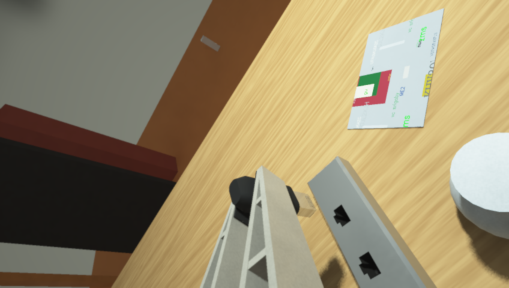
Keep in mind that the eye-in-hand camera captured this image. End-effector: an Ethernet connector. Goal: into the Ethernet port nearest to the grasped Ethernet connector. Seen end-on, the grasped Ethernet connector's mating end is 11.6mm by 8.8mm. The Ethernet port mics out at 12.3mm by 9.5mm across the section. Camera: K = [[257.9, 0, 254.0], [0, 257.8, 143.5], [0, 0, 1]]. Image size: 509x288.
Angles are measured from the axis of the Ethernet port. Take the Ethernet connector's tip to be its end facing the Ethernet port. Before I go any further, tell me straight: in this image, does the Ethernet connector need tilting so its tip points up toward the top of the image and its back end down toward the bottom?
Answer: No
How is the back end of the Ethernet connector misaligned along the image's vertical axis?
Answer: Tilted down
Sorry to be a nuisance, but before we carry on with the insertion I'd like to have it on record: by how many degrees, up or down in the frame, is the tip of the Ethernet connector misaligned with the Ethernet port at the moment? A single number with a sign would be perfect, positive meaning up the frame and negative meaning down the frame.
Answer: +4°
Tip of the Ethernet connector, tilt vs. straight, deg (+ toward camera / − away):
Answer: 2°
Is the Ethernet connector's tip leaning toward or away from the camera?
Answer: It's leaning toward the camera.
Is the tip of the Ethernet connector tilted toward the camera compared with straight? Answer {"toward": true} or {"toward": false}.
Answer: {"toward": true}
